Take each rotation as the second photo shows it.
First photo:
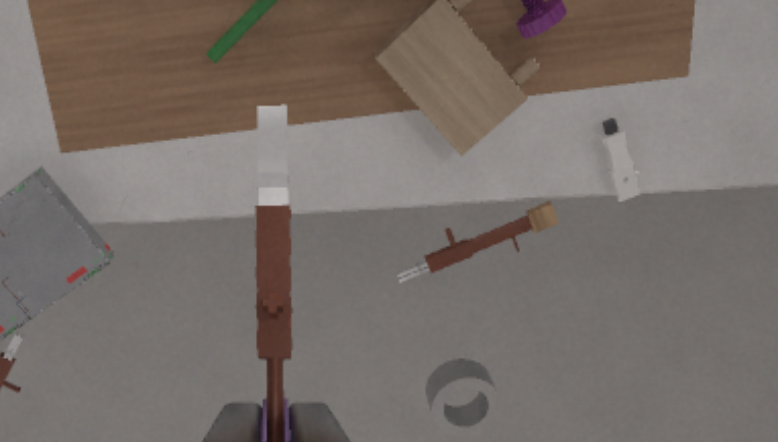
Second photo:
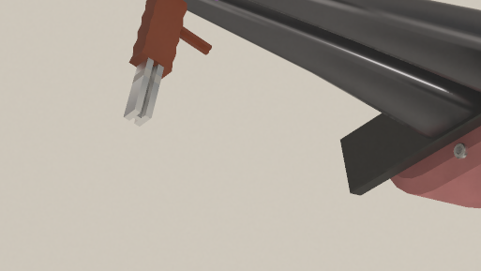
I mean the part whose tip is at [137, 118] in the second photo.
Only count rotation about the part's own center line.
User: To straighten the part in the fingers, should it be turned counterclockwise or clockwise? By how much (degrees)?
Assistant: Counterclockwise, 1.3 degrees
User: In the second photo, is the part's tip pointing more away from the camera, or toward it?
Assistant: Toward
